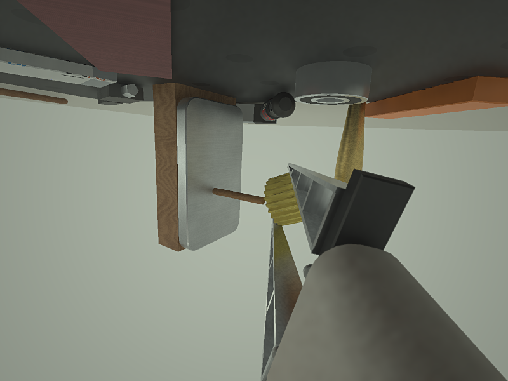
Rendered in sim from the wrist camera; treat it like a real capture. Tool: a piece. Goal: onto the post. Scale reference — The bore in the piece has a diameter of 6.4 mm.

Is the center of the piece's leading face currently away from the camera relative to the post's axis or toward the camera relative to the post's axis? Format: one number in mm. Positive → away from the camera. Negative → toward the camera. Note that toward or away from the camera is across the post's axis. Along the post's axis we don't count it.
-1

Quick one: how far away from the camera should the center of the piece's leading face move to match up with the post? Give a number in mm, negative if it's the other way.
1

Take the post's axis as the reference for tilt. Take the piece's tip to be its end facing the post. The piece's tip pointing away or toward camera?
away

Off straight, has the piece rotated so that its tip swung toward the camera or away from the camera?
Away from the camera

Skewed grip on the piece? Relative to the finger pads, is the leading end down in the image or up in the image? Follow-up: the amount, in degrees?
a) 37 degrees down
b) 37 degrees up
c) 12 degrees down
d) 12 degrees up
a

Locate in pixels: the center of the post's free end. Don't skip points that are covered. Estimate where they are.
[263, 201]

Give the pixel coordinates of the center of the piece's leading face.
[277, 201]

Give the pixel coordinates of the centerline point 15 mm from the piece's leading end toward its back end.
[295, 197]

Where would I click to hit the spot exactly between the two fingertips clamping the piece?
[282, 191]

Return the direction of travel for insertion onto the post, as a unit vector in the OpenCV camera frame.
[-0.84, -0.16, 0.51]

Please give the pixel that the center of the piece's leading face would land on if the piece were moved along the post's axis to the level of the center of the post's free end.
[263, 198]
